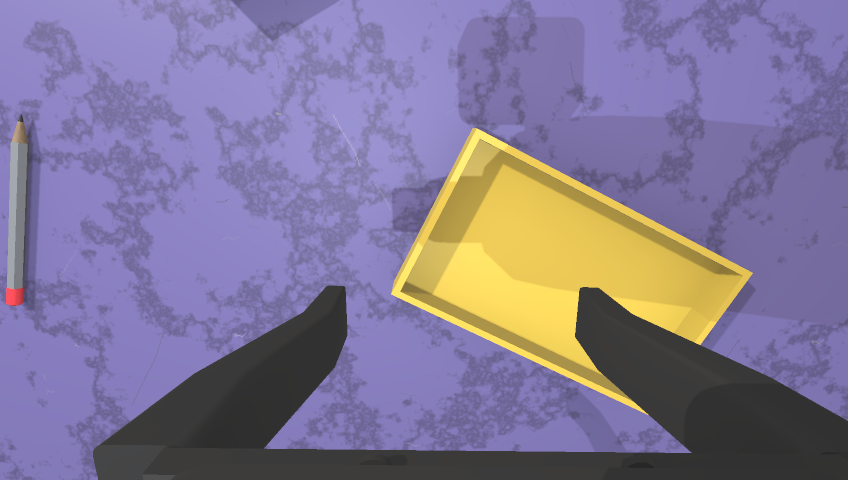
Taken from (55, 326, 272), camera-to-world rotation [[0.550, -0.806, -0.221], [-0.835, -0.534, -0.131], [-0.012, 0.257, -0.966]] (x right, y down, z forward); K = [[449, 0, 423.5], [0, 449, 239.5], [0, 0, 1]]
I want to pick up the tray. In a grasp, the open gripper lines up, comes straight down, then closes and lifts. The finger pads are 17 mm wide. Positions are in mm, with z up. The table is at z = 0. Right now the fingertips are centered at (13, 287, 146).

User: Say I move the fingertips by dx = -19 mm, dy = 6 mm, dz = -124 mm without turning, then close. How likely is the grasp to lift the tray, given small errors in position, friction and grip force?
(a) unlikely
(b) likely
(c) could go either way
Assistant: c

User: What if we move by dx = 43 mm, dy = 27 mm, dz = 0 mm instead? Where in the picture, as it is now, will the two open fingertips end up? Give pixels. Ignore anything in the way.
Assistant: (341, 139) and (596, 140)
